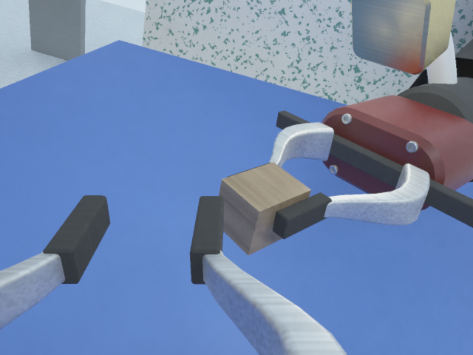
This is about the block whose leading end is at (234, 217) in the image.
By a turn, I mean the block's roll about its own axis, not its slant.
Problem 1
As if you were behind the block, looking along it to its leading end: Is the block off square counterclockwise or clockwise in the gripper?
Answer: Counterclockwise
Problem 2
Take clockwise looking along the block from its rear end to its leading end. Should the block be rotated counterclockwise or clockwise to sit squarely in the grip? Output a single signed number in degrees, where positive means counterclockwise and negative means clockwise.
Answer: -5.5
